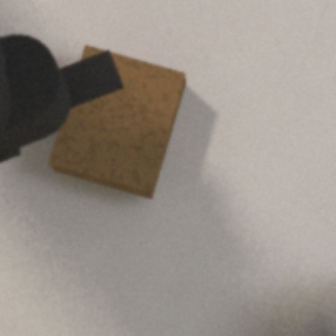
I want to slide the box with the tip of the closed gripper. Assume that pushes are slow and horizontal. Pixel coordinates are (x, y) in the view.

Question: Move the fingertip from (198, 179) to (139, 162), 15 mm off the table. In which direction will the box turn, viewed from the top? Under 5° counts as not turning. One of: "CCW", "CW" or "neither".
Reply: CW

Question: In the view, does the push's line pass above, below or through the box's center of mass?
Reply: Below it

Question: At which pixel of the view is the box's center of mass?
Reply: (118, 122)
